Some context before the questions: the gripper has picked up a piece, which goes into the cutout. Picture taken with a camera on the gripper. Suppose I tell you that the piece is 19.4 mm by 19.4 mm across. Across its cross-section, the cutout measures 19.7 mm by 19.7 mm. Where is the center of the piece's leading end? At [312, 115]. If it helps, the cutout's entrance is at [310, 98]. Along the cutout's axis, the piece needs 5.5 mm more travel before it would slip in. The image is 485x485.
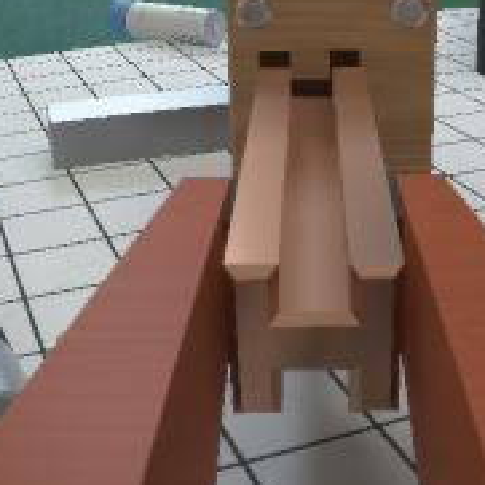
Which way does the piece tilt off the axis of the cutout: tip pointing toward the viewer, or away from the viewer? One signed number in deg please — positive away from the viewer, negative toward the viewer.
0.0

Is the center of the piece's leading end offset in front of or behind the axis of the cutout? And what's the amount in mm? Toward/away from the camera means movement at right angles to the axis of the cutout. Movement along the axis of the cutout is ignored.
Behind, 1.7 mm

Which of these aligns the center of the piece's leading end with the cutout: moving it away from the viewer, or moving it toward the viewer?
Toward

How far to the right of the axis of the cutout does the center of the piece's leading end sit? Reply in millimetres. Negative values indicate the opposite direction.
+0.3

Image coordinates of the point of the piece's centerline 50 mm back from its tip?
[313, 218]

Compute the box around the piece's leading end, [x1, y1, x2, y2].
[266, 72, 356, 157]

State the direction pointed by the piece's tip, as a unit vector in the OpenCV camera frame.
[-0.02, -0.40, 0.92]

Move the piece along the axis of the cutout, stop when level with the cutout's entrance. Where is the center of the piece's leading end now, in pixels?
[312, 107]

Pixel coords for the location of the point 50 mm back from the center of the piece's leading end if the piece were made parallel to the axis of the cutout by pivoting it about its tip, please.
[313, 218]
